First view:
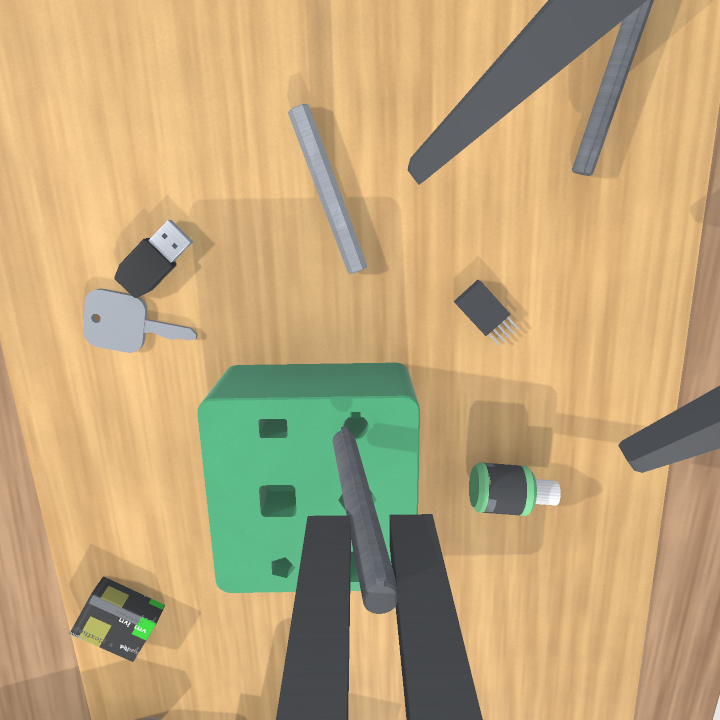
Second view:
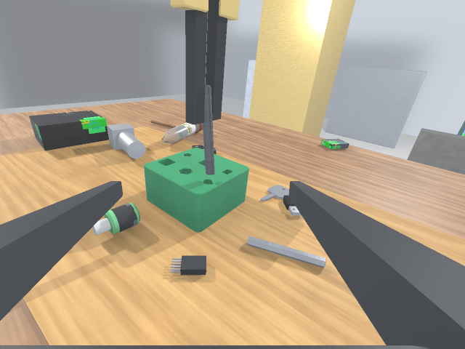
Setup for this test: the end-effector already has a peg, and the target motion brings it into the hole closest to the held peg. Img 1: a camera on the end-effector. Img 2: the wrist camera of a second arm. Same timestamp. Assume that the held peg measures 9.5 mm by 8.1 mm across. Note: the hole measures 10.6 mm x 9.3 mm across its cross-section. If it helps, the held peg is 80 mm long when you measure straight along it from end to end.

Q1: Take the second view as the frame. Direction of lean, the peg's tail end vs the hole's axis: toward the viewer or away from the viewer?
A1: Toward
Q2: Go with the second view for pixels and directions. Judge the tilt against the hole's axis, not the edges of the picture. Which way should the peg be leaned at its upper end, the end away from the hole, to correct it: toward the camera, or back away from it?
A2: Back away from it
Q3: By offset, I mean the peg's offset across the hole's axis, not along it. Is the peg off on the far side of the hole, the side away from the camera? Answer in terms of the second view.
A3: Yes
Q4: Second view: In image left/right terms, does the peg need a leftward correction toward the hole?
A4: Yes
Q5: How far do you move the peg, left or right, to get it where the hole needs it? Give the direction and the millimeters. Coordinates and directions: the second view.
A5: 2 mm left
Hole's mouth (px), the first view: (356, 427)
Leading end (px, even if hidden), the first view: (343, 439)
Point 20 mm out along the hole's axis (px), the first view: (356, 451)
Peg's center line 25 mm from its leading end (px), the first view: (351, 474)
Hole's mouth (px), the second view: (207, 181)
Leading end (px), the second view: (209, 173)
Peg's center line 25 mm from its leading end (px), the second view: (208, 149)
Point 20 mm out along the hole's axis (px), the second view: (208, 162)
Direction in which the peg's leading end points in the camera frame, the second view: [0.02, 0.85, 0.53]
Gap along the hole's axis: 7 mm
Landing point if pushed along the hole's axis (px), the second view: (209, 179)
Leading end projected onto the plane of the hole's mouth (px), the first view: (344, 431)
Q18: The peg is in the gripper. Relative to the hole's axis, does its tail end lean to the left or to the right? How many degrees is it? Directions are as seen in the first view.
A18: 7° right
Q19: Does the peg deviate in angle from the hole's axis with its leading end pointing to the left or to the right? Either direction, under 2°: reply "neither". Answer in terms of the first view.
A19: Left
